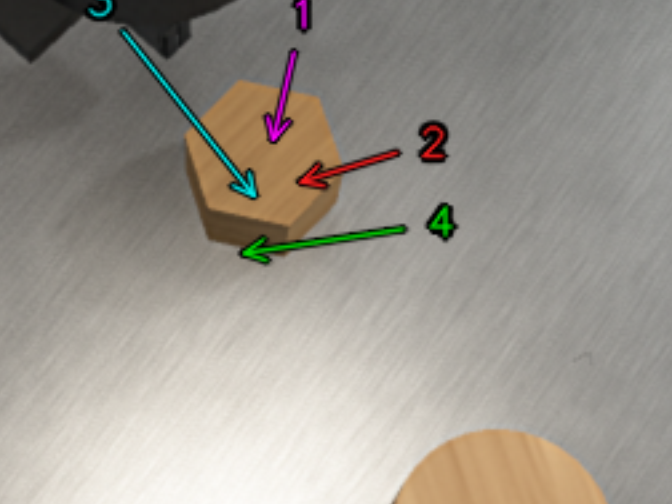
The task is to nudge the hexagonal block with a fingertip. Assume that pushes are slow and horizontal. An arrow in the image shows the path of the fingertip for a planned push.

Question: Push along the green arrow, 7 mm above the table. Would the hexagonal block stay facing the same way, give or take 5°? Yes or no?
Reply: No
